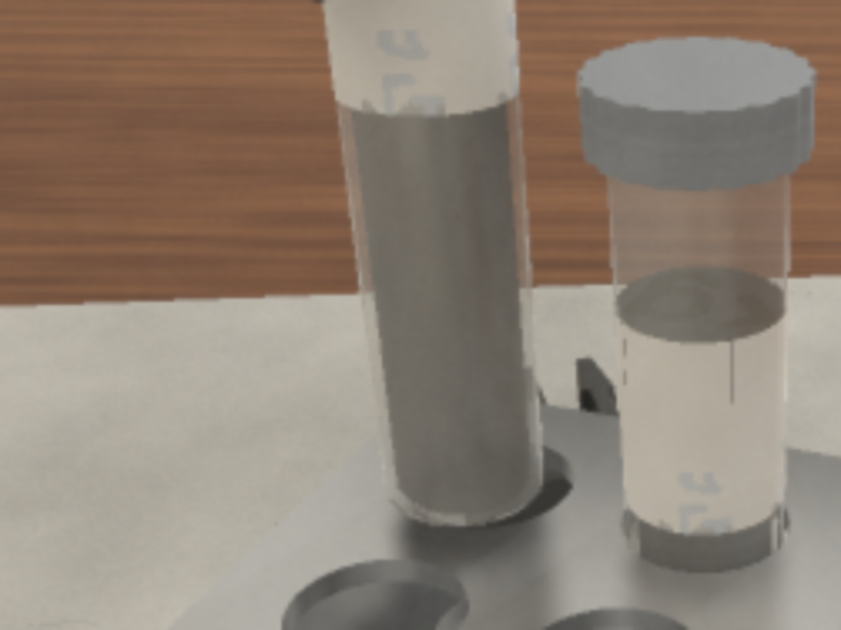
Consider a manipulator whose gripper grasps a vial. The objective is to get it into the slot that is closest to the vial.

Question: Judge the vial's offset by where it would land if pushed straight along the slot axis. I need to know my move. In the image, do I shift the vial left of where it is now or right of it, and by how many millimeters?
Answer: Right of it, 3.2 mm
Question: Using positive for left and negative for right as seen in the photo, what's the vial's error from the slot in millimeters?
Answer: +3.2 mm
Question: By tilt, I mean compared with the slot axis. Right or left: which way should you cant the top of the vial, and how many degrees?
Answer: Left, 2 degrees
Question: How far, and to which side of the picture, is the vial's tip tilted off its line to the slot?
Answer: 2° to the left
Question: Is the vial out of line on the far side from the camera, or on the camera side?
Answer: On the camera side, 4.2 mm.
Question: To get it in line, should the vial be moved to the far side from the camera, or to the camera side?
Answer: To the far side from the camera, 4.2 mm.
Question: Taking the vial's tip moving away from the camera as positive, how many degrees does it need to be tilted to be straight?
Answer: 2°
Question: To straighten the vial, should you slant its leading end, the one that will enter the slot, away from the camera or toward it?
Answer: away
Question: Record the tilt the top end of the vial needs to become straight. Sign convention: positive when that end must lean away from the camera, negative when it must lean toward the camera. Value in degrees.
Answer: -2°
